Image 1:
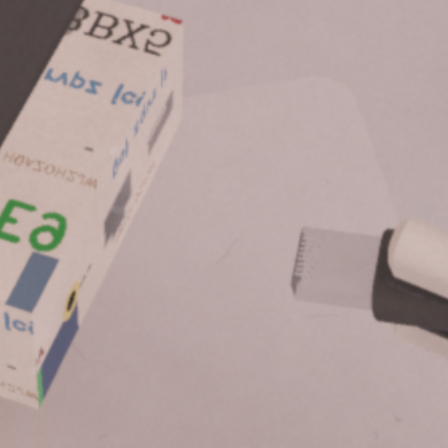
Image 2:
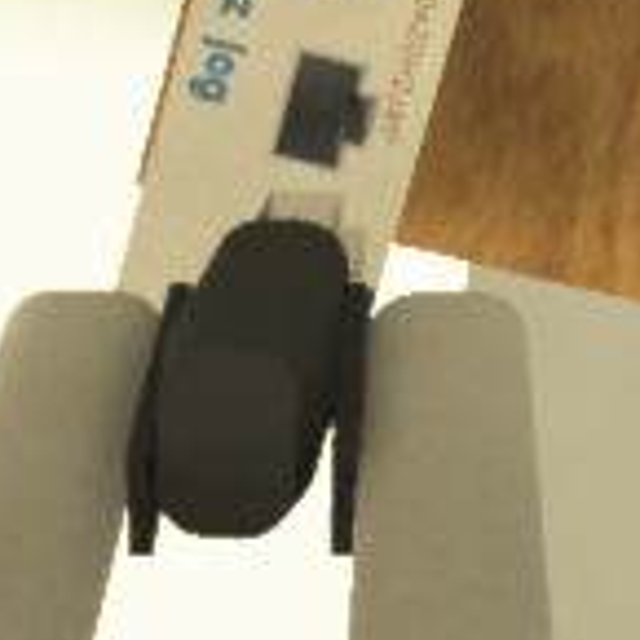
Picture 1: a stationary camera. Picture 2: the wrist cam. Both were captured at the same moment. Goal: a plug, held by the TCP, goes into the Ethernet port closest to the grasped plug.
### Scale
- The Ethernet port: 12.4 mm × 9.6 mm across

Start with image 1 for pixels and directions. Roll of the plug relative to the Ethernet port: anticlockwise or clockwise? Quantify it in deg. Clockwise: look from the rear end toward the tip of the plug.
anticlockwise, 14°
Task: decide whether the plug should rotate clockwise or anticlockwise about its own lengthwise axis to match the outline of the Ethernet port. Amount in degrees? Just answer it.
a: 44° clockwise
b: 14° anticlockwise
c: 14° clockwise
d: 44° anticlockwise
c
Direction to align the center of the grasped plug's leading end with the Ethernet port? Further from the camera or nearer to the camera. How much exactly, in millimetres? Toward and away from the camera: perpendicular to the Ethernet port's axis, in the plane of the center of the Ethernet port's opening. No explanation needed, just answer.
0 mm
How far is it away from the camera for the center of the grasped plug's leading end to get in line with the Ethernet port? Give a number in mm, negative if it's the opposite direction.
0
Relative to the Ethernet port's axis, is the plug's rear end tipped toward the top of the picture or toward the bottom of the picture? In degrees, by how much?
up, 9°
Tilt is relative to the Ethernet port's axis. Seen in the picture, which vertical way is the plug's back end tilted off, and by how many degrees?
Up, 9°
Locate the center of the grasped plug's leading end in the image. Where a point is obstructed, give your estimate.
[298, 262]
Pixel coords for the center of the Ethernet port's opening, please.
[117, 208]
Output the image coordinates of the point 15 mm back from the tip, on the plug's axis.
[379, 274]
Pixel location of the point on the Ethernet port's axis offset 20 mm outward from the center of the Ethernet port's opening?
[218, 239]
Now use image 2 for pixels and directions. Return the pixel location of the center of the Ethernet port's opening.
[318, 110]
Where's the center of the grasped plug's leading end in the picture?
[305, 252]
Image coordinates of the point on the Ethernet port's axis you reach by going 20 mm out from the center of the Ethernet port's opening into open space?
[311, 186]
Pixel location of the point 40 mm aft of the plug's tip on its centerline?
[227, 440]
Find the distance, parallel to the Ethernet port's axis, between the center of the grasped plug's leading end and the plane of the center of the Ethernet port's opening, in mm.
35 mm
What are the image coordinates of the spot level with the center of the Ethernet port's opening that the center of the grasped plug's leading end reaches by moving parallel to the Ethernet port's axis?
[319, 107]
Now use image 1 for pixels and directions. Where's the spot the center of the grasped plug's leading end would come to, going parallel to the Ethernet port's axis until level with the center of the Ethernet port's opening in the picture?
[118, 206]
